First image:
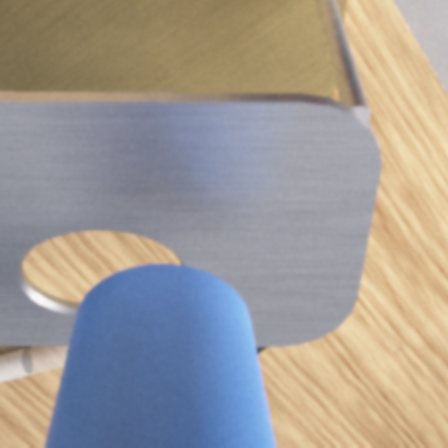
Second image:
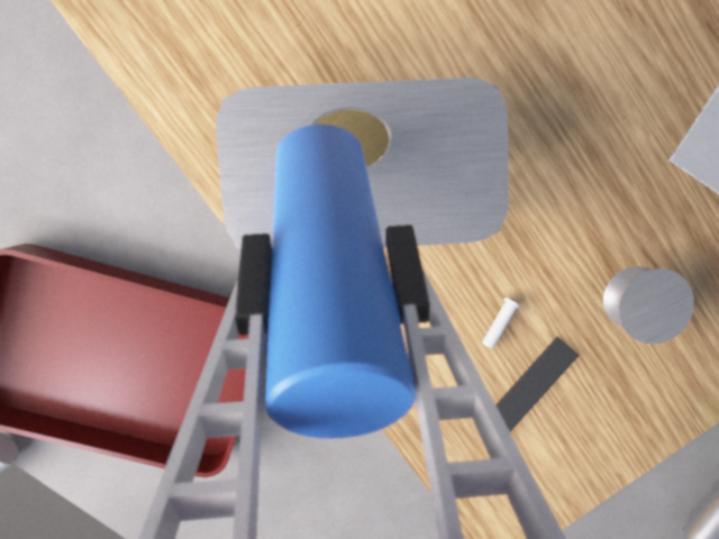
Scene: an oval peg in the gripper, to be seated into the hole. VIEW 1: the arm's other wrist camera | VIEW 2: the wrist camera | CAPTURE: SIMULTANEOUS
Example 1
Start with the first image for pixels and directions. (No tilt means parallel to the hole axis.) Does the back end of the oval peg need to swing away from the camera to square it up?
Yes

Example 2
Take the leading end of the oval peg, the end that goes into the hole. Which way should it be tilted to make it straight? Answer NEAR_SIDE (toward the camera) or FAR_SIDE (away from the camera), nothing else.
NEAR_SIDE

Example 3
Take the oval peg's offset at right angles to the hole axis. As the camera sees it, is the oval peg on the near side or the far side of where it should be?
the near side

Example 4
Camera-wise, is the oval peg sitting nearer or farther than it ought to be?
nearer
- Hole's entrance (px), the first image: (101, 276)
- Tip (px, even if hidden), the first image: (162, 322)
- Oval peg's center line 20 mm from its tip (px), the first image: (161, 371)
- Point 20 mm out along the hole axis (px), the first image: (96, 355)
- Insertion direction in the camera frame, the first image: [0.01, -0.55, 0.83]
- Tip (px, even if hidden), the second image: (319, 152)
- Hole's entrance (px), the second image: (349, 139)
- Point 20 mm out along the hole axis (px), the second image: (351, 137)
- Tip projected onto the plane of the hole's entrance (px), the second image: (319, 153)
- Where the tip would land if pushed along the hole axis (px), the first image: (162, 259)

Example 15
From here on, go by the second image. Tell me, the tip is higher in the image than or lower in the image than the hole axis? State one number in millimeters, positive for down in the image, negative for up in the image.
+5.7

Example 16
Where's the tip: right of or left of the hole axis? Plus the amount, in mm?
12.5 mm left

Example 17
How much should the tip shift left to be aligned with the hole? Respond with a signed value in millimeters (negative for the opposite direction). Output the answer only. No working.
-12.5
